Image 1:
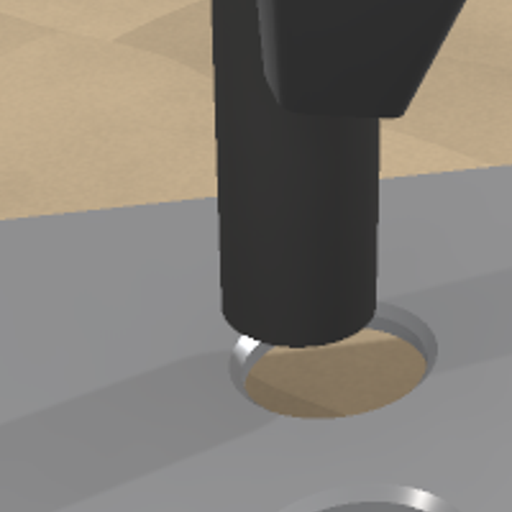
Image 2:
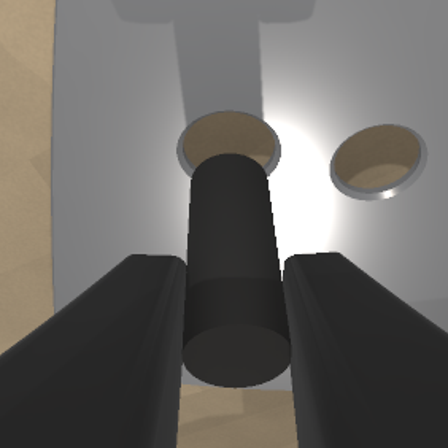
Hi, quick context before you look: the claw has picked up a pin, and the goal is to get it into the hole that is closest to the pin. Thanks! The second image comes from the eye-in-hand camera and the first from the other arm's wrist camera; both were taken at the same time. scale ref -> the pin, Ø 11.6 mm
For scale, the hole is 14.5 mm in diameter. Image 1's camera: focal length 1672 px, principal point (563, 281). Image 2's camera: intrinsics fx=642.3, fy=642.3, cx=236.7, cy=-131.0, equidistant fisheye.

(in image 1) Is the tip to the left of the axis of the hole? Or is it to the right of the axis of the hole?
left
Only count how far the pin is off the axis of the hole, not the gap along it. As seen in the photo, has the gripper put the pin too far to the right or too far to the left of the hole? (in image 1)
It has put it too far to the left.
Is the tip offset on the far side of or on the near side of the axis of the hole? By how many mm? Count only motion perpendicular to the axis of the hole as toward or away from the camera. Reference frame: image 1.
near side, 0.4 mm
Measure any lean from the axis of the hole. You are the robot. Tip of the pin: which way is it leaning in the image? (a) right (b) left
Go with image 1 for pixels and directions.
b
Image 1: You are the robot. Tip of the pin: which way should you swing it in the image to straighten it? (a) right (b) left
a
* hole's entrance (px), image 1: (333, 355)
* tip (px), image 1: (299, 304)
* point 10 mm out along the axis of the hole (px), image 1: (321, 246)
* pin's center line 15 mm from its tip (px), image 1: (298, 127)
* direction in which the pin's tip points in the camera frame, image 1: [-0.08, 0.85, 0.53]
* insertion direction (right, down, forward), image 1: [0.02, 0.84, 0.54]
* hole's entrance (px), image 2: (229, 152)
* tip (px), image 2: (229, 184)
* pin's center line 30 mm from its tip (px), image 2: (236, 330)
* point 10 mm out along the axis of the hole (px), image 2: (229, 194)
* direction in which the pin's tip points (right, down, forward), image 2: [-0.03, -0.12, 0.99]
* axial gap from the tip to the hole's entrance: 5.3 mm
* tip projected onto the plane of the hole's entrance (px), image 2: (229, 163)
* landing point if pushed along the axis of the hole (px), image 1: (306, 361)
